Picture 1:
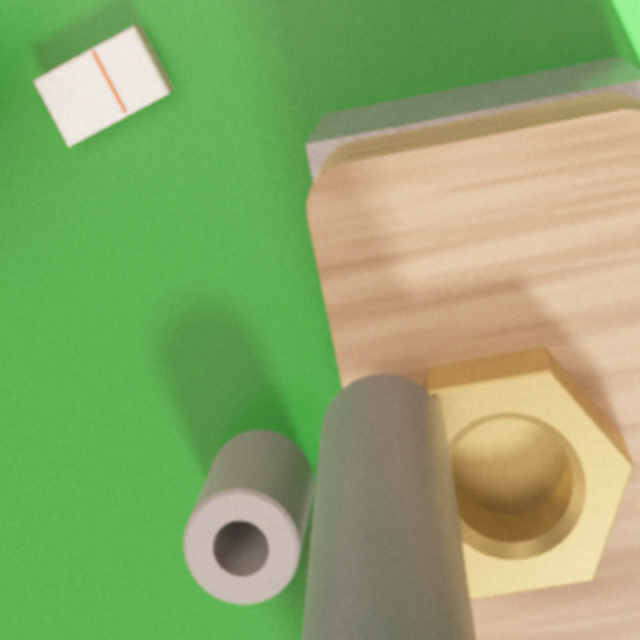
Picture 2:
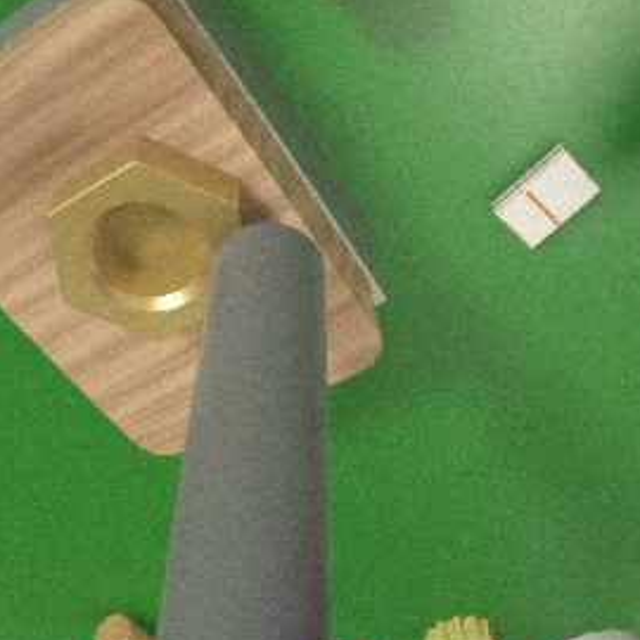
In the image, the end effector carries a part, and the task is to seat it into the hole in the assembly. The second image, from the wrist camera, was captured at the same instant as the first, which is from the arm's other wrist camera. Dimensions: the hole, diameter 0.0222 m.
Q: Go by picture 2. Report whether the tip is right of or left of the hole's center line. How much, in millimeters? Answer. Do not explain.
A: right, 24.0 mm

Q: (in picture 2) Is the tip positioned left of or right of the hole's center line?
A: right

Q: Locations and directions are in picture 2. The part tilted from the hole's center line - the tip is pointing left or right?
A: right

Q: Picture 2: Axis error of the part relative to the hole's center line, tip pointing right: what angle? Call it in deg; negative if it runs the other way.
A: 4
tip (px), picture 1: (383, 435)
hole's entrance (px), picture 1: (510, 486)
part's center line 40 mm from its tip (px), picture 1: (387, 572)
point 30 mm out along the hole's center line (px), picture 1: (523, 587)
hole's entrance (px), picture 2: (146, 258)
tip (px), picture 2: (268, 270)
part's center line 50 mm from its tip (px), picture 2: (256, 461)
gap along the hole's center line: 2.5 mm
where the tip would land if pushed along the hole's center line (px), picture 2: (268, 263)
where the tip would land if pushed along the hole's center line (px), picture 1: (384, 428)
